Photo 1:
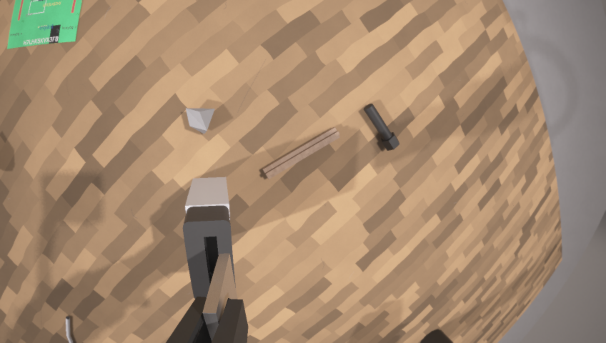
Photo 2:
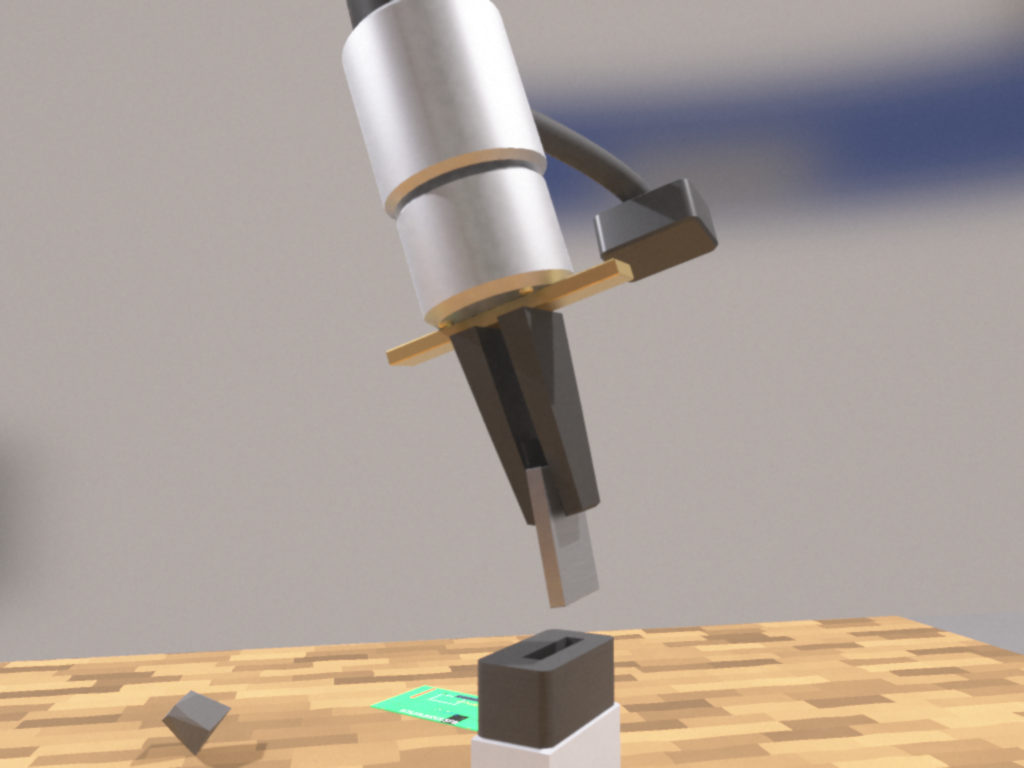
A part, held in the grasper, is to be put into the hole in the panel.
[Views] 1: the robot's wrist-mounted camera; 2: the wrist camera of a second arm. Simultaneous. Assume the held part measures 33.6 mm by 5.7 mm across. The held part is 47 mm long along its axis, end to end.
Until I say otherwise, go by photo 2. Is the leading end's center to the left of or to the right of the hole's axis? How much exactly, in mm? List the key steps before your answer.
Leading end at [576, 598], hole at [554, 647]
Gap along the axis ≈ 18.2 mm
Pushed straight in, it lands at [576, 650]
Its miss has a component of 22.0 px to the right
Scale that way ≈ 2.82 px/mm
Offset = 22.0 / 2.82 = 7.8 mm
Final answer: Right, 7.8 mm

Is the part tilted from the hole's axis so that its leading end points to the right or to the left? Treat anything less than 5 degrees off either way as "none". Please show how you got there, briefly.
Leading end at [576, 598]
30 mm back along its center line: [560, 514]
If it were straight, that would be at [575, 513]
The difference has a component of 14.6 px to the left
At about 2.81 px/mm, that's 14.6 / 2.81 = 5.2 mm
Its rear end leans asin(5.2 / 30) = 10° that way, so its leading end points to the right
Final answer: Right

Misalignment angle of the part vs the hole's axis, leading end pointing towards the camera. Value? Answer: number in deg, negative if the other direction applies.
3

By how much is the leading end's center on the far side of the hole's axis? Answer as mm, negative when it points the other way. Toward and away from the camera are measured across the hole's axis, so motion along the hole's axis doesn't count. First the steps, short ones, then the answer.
Photo 2: leading end at [576, 598], hole at [554, 647]
Photo 1: leading end at [228, 278], hole at [213, 262]
Let g be the gap along the axis, d the offset away from photo 2's camera, and s the offset to the right in photo 2
s ≈ 7.8 mm
In photo 2 it looks 16.7 mm out along the axis: 0.97 g + 0.23 d = 16.7
In photo 1 it looks 9.1 mm out along the axis: 0.52 g - 0.73 d - 0.44 s = 9.1
Solving: g = 18.2 mm, d = -4.2 mm
Final answer: -4.2
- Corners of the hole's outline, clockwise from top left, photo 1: [203, 236], [216, 236], [222, 285], [210, 286]
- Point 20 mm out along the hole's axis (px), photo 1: [213, 280]
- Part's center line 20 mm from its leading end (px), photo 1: [224, 301]
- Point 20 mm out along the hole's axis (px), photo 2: [554, 591]
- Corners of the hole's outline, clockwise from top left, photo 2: [521, 657], [566, 636], [585, 638], [541, 660]
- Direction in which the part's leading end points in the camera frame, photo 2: [0.17, 0.98, -0.13]
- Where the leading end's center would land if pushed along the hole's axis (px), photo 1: [227, 261]
